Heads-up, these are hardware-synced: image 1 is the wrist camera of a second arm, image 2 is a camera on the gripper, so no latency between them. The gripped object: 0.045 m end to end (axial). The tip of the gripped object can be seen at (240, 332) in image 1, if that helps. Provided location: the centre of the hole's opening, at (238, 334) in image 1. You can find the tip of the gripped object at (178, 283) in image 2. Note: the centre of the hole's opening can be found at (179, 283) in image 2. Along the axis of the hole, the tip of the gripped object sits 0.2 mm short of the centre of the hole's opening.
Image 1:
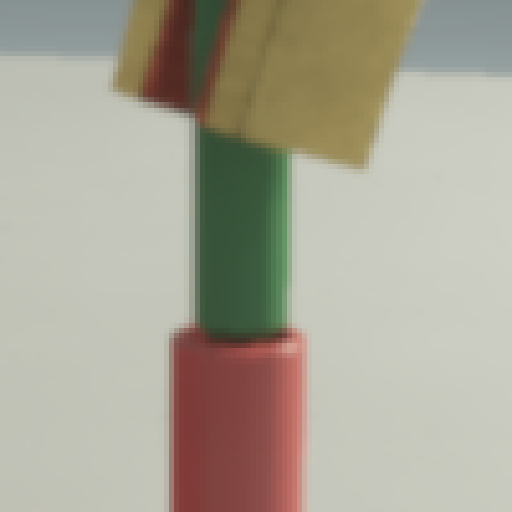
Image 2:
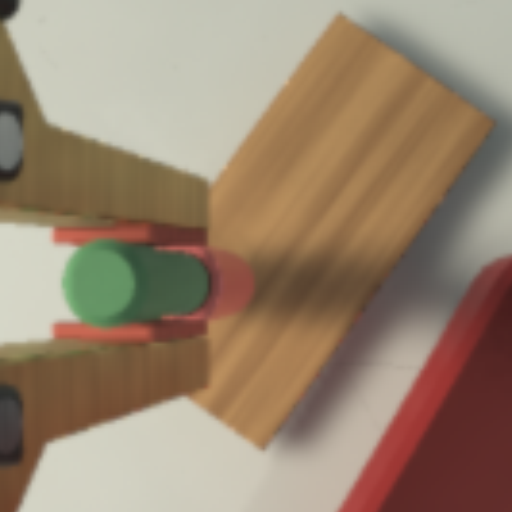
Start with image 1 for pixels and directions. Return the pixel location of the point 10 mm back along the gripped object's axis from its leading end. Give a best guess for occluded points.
(241, 225)
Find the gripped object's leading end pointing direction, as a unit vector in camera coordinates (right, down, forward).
[-0.02, 0.97, 0.23]
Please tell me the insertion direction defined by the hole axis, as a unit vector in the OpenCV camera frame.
[-0.02, 0.97, 0.23]
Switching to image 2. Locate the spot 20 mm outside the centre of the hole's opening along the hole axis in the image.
(152, 284)
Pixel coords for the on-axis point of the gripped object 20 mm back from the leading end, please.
(151, 283)
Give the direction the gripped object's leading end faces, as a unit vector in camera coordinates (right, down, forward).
[-0.03, 0.00, 1.00]
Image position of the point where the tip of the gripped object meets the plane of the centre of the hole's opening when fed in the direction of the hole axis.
(178, 283)
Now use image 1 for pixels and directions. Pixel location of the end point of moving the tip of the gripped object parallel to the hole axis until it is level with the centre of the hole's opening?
(240, 334)
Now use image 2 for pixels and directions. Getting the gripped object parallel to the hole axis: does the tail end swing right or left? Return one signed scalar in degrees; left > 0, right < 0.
0.0
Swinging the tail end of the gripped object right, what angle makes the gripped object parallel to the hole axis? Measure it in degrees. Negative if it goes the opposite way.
0.0
